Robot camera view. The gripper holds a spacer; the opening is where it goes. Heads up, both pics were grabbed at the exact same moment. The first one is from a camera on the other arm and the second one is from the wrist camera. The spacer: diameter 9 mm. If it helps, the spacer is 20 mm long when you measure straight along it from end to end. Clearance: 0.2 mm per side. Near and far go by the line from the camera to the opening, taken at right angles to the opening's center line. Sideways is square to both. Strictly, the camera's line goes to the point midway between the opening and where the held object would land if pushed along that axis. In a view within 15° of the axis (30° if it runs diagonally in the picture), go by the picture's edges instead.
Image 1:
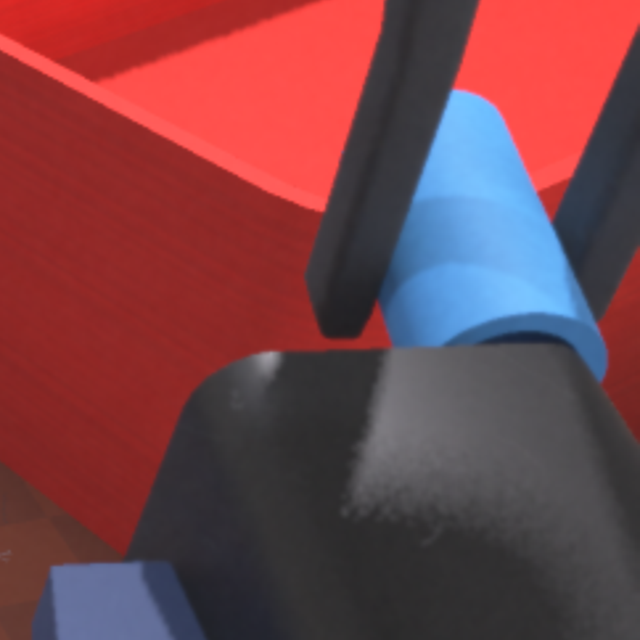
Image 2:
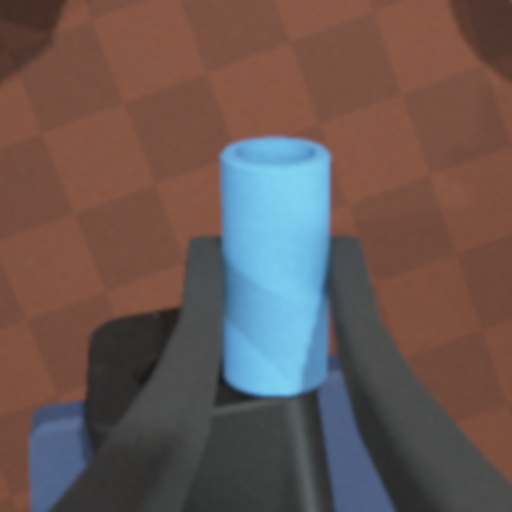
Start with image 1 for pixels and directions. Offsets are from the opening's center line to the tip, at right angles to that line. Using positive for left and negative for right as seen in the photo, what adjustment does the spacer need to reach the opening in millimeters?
+9 mm
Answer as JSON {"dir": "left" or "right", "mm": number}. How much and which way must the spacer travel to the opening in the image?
{"dir": "left", "mm": 9}
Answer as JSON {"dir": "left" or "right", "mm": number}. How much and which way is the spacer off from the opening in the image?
{"dir": "right", "mm": 9}
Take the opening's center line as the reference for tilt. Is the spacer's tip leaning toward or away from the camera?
It's leaning toward the camera.
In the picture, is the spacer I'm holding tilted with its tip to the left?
Yes
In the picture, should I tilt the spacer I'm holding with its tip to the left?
No
